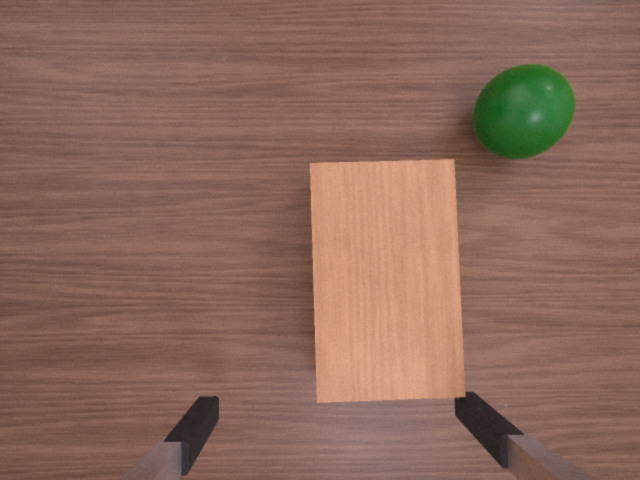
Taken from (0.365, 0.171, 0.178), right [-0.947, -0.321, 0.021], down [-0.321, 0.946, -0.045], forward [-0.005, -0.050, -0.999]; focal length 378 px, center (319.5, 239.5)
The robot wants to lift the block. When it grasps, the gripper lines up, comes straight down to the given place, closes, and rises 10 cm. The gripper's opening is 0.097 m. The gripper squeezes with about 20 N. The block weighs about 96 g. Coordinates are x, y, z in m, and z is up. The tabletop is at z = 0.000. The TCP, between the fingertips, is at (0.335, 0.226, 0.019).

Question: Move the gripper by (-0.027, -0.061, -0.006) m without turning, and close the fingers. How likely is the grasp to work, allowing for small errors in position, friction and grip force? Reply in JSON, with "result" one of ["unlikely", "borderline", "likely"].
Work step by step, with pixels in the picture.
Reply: Open fingertips: (328, 287) and (548, 284)
Their height above the table: 0.013 m
Way in: a finger hits the block at (328, 280).
Answer: {"result": "unlikely"}
